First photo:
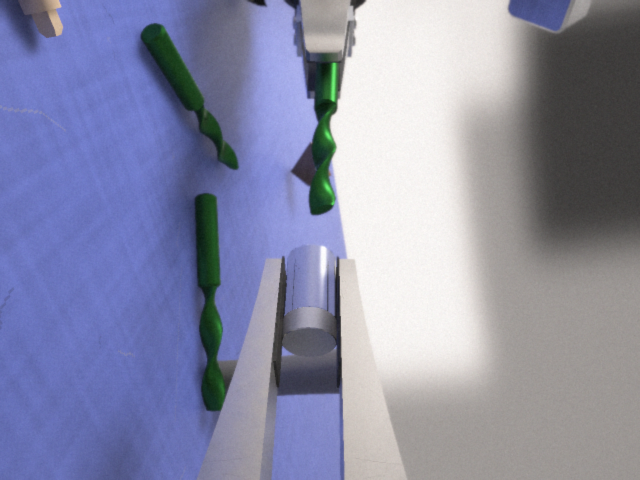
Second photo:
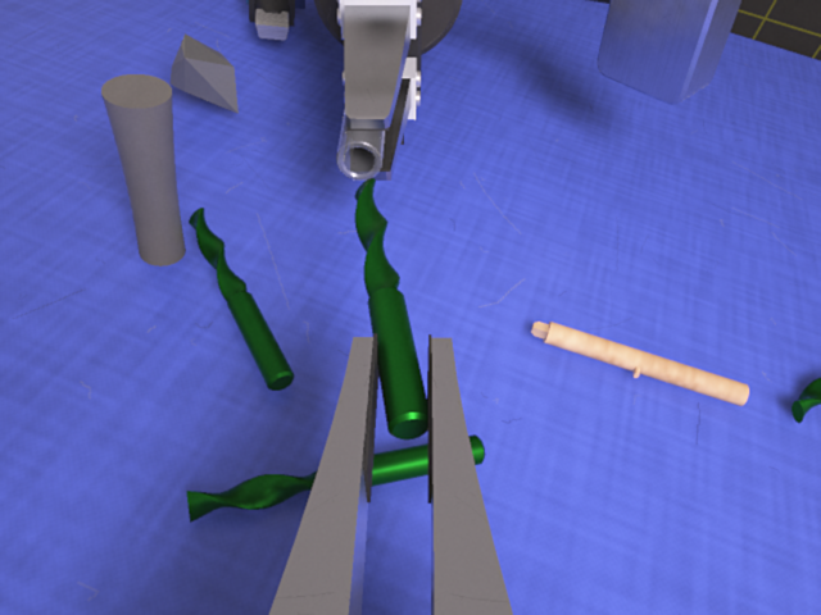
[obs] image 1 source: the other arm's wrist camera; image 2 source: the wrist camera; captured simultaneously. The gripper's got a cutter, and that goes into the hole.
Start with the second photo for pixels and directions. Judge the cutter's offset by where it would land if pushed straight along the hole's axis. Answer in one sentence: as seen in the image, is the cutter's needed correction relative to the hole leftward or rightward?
Its needed correction is leftward.

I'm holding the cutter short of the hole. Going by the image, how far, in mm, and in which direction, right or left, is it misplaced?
3 mm, right

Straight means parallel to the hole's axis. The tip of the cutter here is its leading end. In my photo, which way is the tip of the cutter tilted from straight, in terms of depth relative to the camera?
Away from the camera

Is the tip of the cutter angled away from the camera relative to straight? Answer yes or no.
yes

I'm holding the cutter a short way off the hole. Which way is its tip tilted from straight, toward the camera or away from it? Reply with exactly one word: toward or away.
away

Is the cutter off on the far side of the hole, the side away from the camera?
No

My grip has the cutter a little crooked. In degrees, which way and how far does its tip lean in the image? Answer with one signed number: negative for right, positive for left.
10°

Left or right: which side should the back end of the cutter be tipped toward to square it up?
Left

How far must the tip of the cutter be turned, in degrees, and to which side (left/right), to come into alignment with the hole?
10 degrees, right
